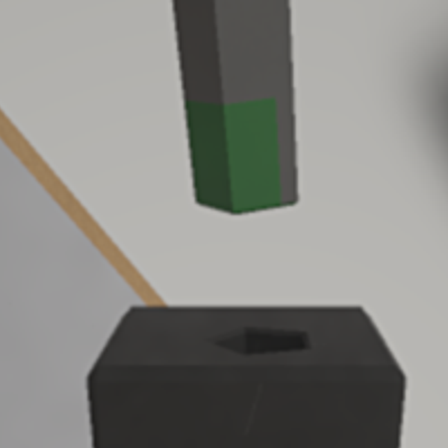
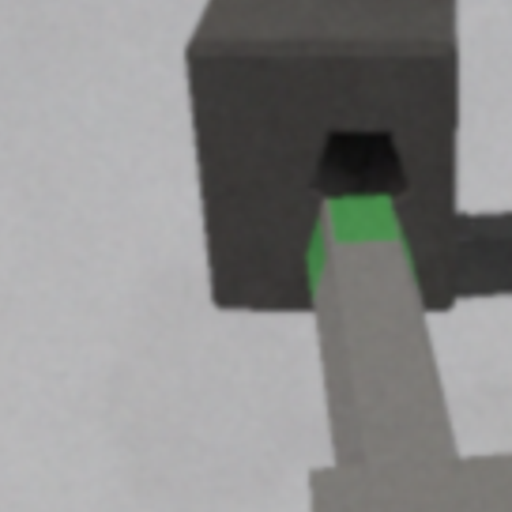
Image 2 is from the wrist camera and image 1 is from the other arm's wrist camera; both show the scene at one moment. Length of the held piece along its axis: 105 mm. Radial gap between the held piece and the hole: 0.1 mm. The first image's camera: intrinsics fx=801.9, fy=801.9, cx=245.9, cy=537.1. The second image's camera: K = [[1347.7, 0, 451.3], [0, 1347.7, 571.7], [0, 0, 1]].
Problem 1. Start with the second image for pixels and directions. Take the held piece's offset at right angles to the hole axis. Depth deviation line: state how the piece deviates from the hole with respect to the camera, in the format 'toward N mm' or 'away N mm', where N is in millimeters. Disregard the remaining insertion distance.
away 1.7 mm

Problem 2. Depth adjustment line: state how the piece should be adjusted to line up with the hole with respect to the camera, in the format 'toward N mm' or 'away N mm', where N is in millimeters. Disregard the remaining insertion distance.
toward 1.7 mm
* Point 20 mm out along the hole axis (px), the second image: (355, 222)
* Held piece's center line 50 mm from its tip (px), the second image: (392, 422)
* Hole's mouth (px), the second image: (360, 174)
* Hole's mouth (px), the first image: (261, 340)
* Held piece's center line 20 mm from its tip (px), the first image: (239, 48)

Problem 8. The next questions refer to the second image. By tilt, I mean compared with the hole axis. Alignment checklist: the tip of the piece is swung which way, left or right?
left

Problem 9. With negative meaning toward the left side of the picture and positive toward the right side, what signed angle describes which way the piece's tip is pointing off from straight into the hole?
-8°
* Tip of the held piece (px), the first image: (251, 201)
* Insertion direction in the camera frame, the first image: [0.00, 0.88, 0.47]

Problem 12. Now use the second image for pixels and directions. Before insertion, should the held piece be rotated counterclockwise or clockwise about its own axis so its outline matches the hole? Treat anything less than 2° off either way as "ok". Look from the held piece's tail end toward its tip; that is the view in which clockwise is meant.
ok
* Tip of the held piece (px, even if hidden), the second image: (357, 236)

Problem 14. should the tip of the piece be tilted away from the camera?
yes
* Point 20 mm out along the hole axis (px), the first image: (263, 209)
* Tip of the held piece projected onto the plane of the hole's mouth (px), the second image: (363, 184)
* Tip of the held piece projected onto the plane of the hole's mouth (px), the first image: (251, 340)

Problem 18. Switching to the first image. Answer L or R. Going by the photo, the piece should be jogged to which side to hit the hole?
R
